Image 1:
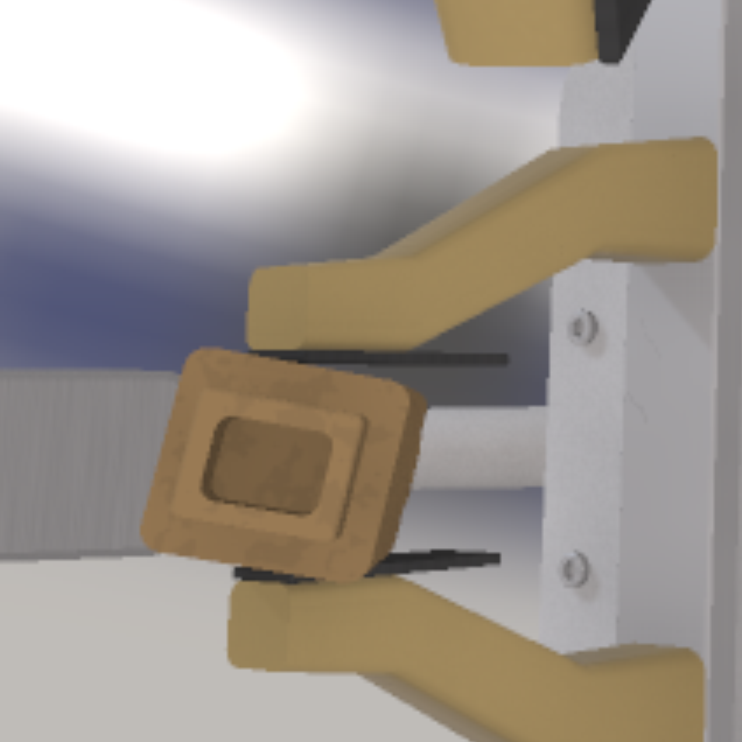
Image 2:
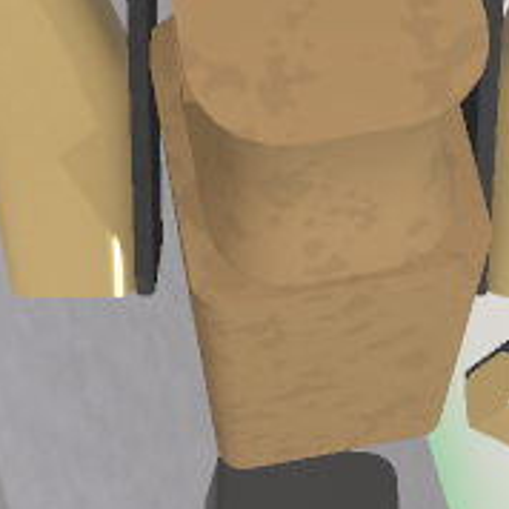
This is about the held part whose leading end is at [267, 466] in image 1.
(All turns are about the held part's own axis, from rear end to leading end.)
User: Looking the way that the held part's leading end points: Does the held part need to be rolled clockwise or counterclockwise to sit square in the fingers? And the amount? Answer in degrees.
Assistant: Clockwise, 11 degrees
